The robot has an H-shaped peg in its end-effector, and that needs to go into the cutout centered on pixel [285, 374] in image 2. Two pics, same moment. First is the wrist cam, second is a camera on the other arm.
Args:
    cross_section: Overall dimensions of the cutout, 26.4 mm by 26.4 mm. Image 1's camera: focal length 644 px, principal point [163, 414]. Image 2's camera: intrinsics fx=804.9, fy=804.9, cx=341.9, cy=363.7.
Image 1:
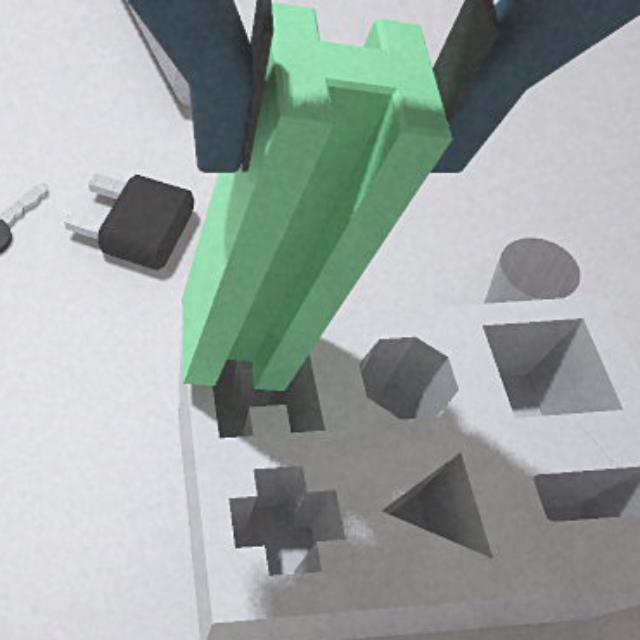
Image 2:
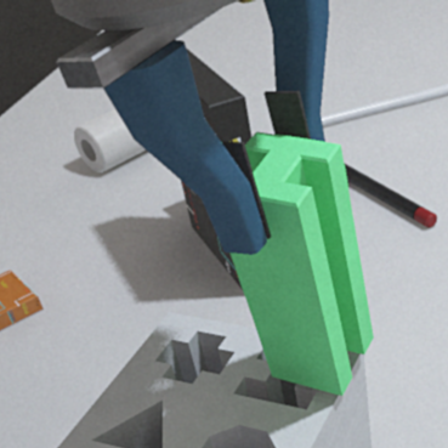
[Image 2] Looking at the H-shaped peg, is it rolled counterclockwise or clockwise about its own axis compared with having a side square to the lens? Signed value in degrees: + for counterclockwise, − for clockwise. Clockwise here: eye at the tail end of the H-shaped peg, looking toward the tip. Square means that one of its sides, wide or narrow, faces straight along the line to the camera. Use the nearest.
-36
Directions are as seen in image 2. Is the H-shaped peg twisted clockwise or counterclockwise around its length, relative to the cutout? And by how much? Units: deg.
5° clockwise
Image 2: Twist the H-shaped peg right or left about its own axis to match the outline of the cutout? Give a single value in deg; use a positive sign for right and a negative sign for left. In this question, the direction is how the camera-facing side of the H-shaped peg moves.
+5
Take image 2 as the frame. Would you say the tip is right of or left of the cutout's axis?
Right
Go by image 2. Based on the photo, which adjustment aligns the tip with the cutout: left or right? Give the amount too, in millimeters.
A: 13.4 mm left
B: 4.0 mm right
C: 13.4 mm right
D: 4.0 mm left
A
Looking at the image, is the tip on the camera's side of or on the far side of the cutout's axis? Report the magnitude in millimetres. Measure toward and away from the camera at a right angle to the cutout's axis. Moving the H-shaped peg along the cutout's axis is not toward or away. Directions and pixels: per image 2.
1.2 mm to the far side
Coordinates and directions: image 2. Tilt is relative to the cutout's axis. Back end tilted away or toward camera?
toward
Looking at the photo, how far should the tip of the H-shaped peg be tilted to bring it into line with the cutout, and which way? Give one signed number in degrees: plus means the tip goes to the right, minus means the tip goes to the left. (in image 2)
-5°
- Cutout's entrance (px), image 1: [264, 387]
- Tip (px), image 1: [231, 344]
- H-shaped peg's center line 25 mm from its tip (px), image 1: [258, 284]
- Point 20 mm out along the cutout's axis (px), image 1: [275, 345]
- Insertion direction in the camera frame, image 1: [0.01, 0.44, 0.90]
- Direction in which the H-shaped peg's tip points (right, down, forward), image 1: [-0.15, 0.44, 0.89]
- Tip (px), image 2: [323, 358]
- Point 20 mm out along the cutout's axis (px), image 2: [277, 328]
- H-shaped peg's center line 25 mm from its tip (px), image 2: [310, 307]
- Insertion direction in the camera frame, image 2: [0.08, 0.74, 0.67]
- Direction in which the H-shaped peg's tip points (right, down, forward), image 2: [0.14, 0.63, 0.76]
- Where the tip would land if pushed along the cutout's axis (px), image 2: [324, 366]
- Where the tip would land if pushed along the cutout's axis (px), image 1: [230, 352]
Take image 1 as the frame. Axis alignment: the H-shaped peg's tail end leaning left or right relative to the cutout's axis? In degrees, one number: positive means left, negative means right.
-9
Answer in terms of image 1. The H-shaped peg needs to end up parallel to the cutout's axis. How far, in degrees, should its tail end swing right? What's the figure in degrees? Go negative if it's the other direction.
-9
